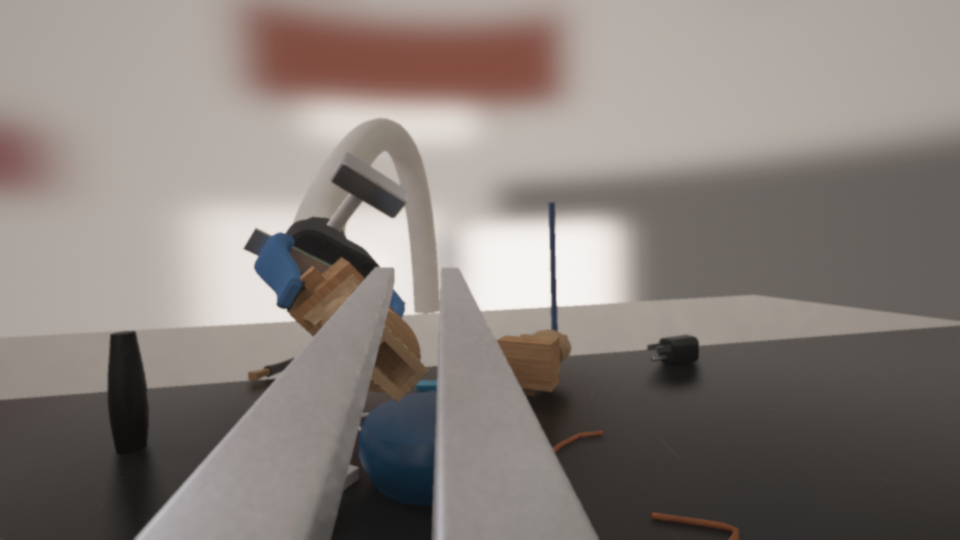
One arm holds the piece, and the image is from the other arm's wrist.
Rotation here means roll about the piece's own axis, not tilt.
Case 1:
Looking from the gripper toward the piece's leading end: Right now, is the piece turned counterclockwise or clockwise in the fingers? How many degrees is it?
counterclockwise, 20°

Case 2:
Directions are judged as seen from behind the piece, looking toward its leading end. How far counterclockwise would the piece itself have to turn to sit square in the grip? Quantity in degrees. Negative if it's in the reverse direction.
-20

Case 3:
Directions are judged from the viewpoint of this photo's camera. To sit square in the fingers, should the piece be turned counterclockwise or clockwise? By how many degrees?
counterclockwise, 20°

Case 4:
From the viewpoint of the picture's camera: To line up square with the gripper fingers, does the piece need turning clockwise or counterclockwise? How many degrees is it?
counterclockwise, 20°
